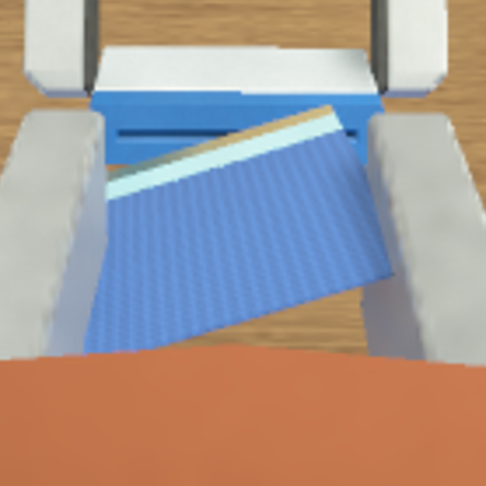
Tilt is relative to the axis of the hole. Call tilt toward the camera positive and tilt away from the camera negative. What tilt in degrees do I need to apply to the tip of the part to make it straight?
+4°

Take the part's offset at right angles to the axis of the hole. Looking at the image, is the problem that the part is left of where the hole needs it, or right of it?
It's left of it.

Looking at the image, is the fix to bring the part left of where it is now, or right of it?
The fix is to bring it right.

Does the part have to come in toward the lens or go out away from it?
out

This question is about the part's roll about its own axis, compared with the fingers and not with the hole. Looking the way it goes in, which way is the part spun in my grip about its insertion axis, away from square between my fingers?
Counterclockwise

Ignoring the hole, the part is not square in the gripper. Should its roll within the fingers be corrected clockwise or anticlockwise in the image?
Clockwise

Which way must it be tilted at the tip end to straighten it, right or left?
right

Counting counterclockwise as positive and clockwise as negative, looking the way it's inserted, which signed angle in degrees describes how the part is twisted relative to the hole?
17°

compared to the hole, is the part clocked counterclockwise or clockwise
counterclockwise
